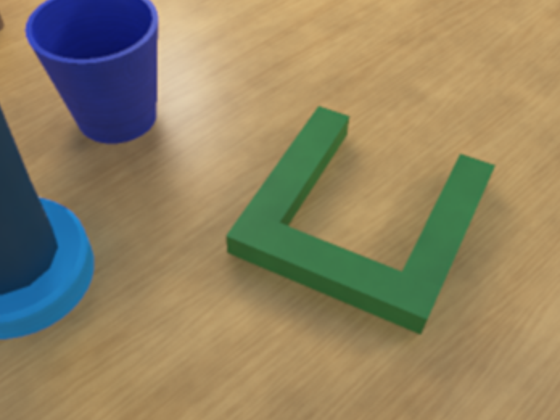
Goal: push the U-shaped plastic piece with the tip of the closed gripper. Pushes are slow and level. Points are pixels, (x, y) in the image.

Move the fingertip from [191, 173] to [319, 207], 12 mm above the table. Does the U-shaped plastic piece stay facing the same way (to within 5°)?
Yes
